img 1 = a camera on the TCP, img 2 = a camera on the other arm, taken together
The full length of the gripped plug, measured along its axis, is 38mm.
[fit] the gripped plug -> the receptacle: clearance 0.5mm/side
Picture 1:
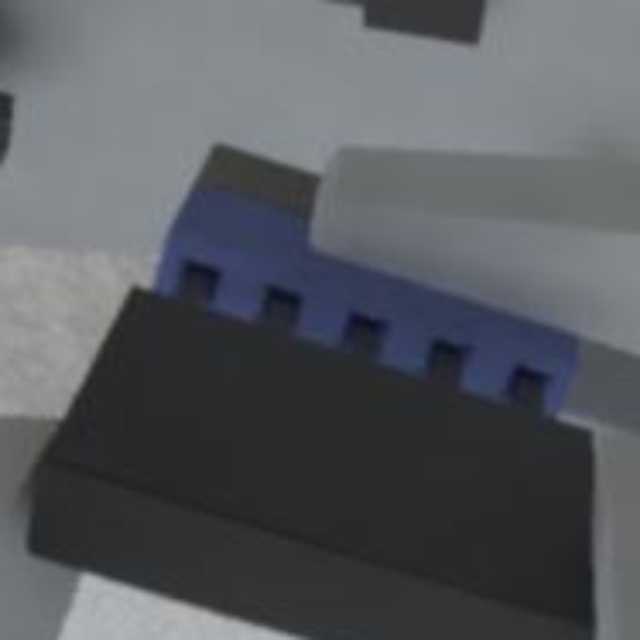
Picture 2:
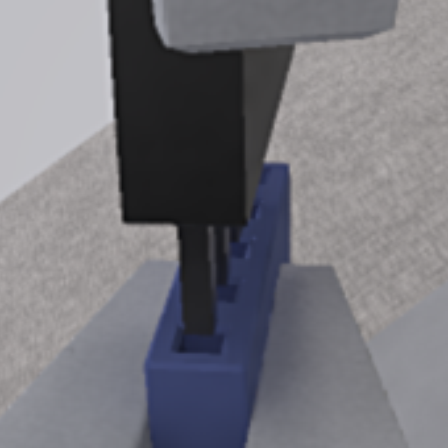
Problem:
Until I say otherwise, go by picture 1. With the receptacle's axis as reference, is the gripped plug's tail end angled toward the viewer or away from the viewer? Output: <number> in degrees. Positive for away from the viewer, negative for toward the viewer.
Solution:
0
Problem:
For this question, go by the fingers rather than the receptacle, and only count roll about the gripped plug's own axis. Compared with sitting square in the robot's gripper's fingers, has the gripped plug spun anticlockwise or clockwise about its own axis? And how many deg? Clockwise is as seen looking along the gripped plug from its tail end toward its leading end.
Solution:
19° clockwise
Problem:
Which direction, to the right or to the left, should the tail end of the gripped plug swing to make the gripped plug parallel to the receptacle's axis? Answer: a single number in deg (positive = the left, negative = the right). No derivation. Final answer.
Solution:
0
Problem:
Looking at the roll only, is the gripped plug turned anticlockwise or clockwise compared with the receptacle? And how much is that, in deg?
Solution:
0°
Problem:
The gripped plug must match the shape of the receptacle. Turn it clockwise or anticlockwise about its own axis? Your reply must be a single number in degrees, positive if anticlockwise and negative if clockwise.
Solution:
0
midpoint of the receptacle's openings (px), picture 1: (363, 334)
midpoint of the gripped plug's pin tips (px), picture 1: (362, 339)
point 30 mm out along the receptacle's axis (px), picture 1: (323, 519)
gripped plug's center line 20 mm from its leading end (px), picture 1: (337, 456)
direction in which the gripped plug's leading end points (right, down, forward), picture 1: [0.04, -0.51, 0.86]
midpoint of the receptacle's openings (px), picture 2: (227, 246)
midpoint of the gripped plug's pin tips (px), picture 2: (227, 235)
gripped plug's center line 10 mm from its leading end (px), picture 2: (223, 132)
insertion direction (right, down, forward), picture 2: [-0.02, 0.89, 0.45]
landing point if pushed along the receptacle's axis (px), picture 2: (227, 246)
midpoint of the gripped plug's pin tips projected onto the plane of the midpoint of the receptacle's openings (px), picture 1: (364, 334)
